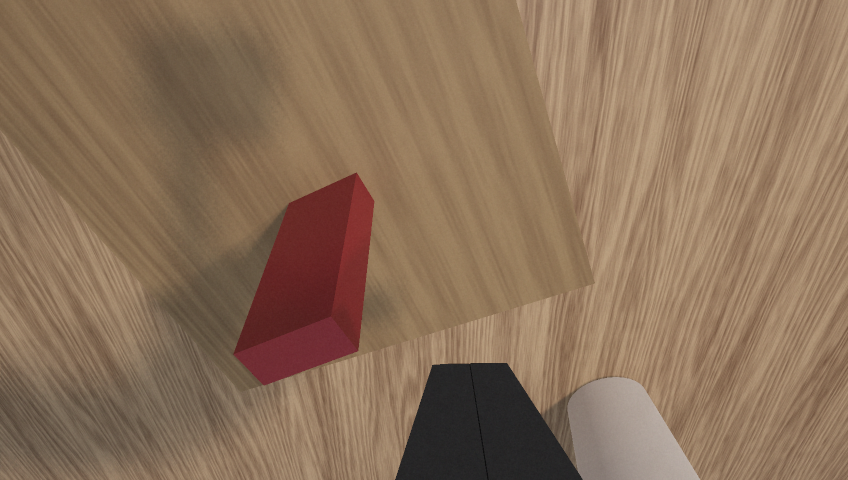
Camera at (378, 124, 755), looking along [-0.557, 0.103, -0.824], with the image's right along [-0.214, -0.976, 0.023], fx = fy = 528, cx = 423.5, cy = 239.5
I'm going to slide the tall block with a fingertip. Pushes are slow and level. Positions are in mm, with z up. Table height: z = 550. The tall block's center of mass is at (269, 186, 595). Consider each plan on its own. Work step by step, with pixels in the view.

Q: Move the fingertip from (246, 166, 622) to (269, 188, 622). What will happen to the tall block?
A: Center of mass: (317, 263)
Path: (381, 347) to (299, 312)
The push is 72 mm up, and the edge of the base is 9 mm past the center of mass.
Tipping takes table friction over about 0.1, and most tables have more.
Answer: It starts to tip over.

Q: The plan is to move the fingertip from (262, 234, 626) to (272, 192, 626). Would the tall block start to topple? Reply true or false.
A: Center of mass: (317, 263)
Path: (176, 358) to (281, 316)
The push is 76 mm up, and the edge of the base is 18 mm past the center of mass.
Tipping takes table friction over about 0.2, and most tables have more.
Answer: true
